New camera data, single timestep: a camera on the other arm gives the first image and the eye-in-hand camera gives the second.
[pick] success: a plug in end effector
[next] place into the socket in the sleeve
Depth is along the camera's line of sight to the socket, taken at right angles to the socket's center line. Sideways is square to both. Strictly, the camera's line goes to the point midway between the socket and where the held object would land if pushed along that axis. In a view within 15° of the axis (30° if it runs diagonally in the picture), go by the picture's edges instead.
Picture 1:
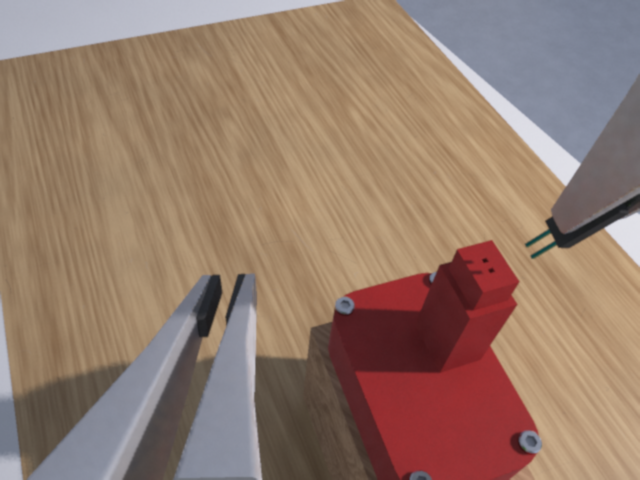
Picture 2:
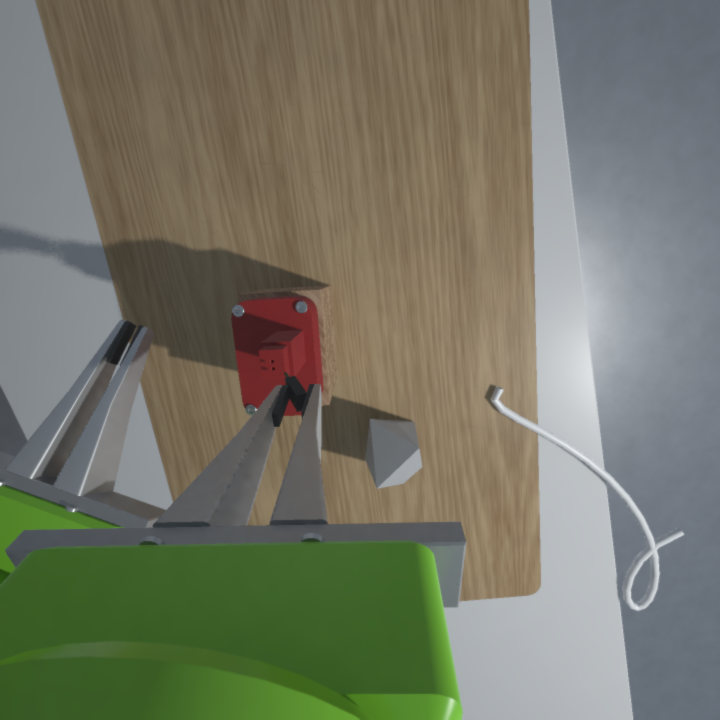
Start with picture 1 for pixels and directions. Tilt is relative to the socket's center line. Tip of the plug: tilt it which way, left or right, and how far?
24° to the right
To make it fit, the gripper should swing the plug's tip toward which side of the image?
Right
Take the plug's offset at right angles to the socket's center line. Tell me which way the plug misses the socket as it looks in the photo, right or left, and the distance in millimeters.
Right, 7.5 millimeters
